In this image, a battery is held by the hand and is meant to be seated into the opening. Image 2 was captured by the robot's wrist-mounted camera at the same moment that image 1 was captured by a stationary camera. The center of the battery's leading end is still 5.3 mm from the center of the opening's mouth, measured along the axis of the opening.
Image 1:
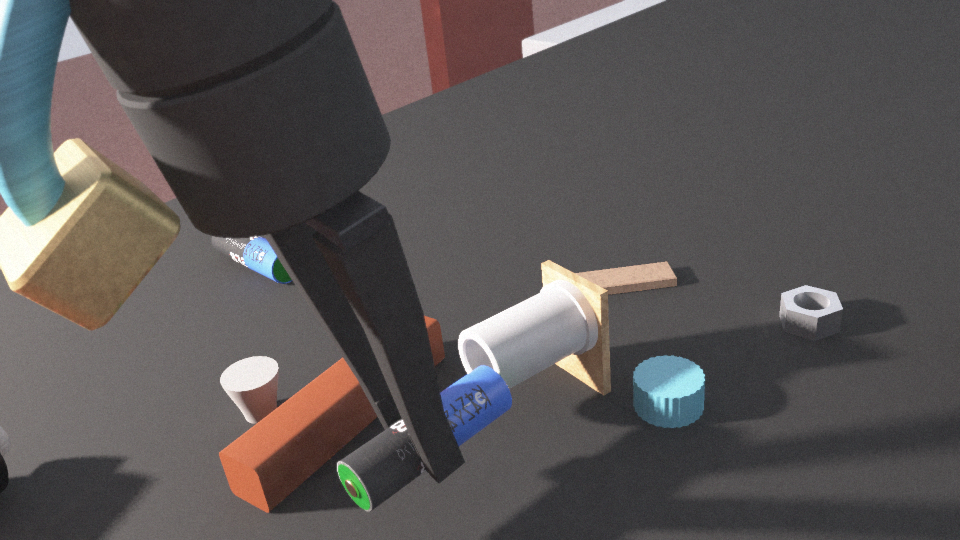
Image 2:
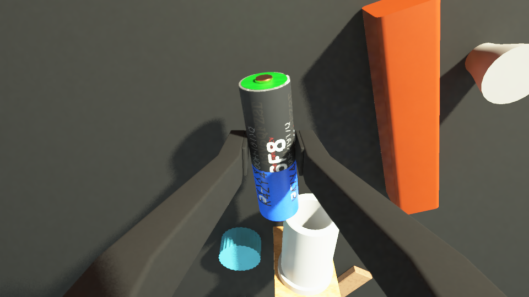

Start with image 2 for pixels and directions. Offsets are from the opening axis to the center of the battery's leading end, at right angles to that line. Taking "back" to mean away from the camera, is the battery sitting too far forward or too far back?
too far forward

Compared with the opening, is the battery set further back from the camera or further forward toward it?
Further forward

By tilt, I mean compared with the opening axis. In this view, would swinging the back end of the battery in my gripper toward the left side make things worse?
Yes

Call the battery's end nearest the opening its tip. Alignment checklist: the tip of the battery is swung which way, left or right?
right

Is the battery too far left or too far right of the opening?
left

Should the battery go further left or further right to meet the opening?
right
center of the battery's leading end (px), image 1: (494, 387)
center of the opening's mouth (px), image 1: (478, 363)
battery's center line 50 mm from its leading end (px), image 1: (397, 456)
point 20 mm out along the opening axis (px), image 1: (439, 384)
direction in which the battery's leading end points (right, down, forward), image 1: [0.73, -0.43, 0.54]
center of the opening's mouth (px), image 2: (312, 212)
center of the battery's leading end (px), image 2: (279, 206)
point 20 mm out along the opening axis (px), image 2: (315, 185)
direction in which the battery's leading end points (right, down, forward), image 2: [0.11, 0.83, 0.54]
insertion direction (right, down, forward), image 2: [0.00, 0.82, 0.57]
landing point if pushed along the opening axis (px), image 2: (278, 213)
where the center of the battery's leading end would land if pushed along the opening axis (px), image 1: (504, 381)

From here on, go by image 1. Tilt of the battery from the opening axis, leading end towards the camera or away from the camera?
away

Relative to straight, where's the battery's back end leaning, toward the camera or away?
It's leaning toward the camera.

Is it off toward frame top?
No

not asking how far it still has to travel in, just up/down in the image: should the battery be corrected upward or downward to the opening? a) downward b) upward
b
